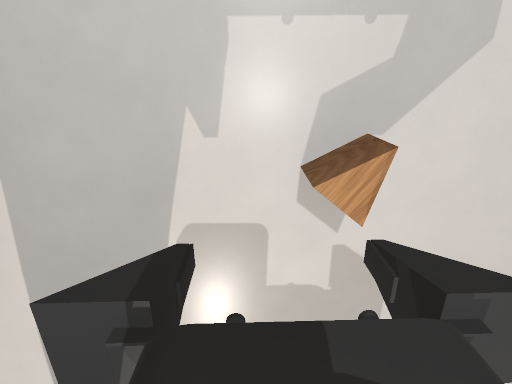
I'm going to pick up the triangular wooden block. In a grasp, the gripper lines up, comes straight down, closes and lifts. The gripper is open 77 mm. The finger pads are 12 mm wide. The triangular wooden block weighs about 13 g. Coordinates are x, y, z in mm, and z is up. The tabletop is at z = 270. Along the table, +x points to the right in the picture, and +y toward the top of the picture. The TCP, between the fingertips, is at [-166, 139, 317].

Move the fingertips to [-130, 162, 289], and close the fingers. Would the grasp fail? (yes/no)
no

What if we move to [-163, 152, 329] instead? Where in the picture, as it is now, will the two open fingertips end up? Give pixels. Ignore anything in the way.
[195, 244] and [389, 240]

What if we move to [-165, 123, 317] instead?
[199, 285] and [362, 281]

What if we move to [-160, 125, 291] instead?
[217, 250] and [355, 247]

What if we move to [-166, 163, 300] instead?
[197, 192] and [357, 189]
